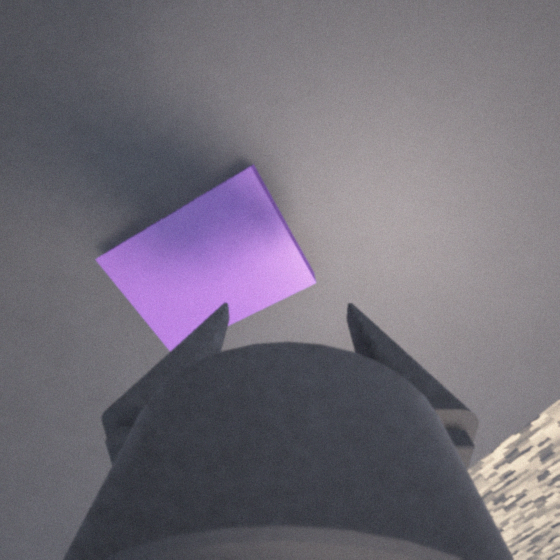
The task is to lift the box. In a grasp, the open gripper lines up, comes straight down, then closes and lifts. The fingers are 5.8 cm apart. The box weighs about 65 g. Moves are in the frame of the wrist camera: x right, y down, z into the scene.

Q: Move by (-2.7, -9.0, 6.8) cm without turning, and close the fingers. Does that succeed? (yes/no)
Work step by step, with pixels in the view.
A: Open fingertips: (205, 172) and (289, 171)
Their height above the table: 1.0 cm
Way in: clear.
The fingers overlap it by 1.1 cm from their tips.
They meet a corner or a slope.
That's too steep for friction to hold.
Answer: no

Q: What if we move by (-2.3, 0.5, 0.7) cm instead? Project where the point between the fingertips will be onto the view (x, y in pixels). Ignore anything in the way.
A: (242, 319)

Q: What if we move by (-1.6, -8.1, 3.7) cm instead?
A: (260, 170)
